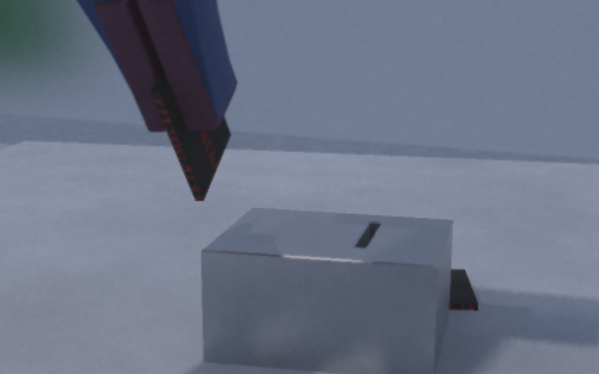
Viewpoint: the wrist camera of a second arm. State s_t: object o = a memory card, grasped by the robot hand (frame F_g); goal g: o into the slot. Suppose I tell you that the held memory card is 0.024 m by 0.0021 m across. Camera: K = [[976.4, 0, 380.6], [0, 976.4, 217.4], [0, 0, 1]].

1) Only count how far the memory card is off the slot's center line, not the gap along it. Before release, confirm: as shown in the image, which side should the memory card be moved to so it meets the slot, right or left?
Right

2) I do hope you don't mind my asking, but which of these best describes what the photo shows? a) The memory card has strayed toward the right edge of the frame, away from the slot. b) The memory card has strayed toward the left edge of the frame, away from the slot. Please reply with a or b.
b

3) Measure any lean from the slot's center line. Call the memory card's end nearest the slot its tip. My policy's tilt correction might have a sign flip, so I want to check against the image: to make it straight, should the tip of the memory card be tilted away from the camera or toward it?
The tip should be tilted toward the camera.

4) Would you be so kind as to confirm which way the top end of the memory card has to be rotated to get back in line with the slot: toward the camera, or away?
Away

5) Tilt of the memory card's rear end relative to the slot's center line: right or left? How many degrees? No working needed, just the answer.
left, 14°

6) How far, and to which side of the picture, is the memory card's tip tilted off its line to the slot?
14° to the right

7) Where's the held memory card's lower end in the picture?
[214, 167]

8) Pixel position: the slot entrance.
[367, 233]

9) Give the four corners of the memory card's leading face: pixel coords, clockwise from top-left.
[223, 135], [231, 135], [204, 201], [195, 201]

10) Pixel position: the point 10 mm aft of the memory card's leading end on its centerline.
[201, 135]

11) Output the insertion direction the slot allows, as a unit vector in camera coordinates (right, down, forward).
[-0.02, 0.97, 0.25]

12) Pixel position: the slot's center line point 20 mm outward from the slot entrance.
[369, 154]

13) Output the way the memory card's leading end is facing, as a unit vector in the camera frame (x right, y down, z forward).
[0.17, 0.71, 0.68]

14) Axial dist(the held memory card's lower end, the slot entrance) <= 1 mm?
no

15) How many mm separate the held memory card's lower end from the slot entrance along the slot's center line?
16.4 mm

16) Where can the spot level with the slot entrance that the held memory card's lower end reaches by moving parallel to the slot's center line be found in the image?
[215, 232]
